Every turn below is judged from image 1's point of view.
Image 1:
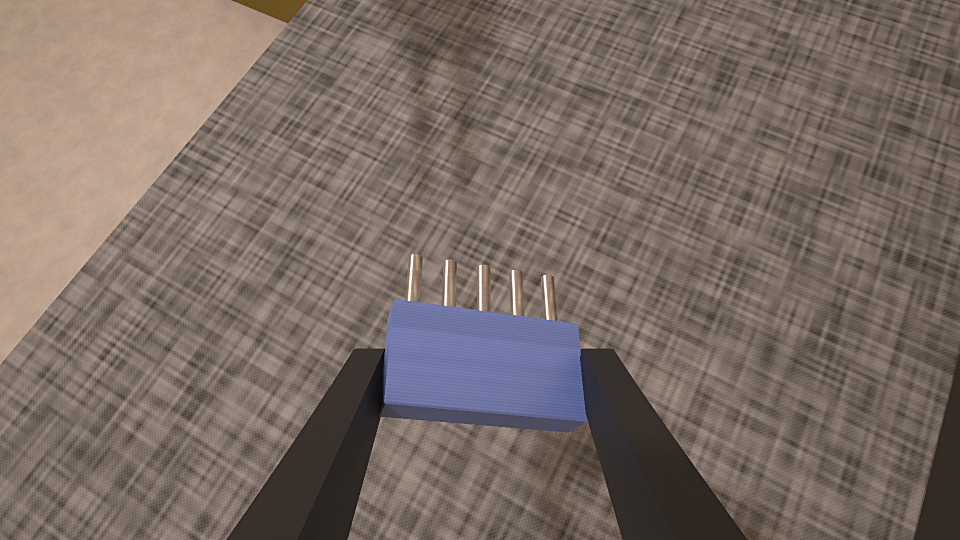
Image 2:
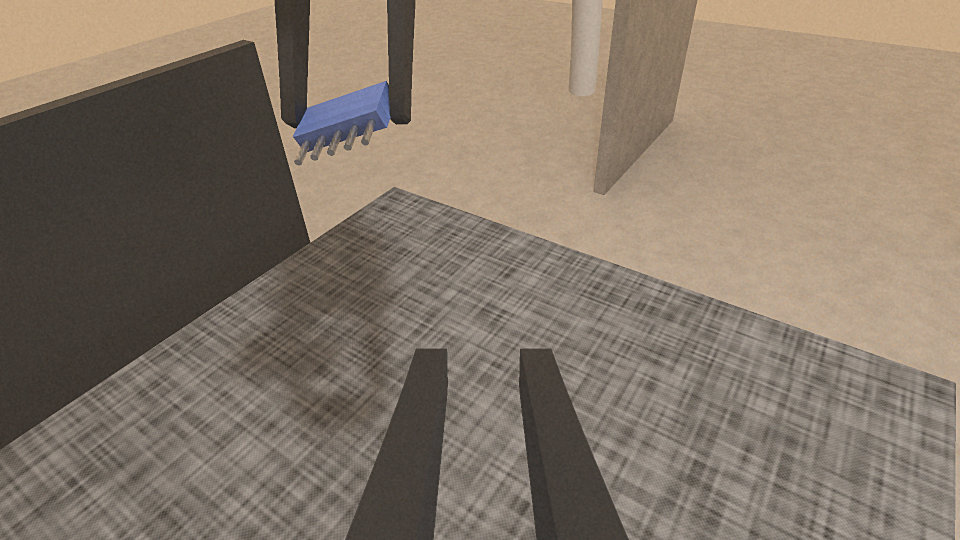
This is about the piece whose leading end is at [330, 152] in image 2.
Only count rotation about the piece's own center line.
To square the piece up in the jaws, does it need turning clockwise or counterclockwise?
counterclockwise

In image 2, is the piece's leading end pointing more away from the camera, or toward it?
toward
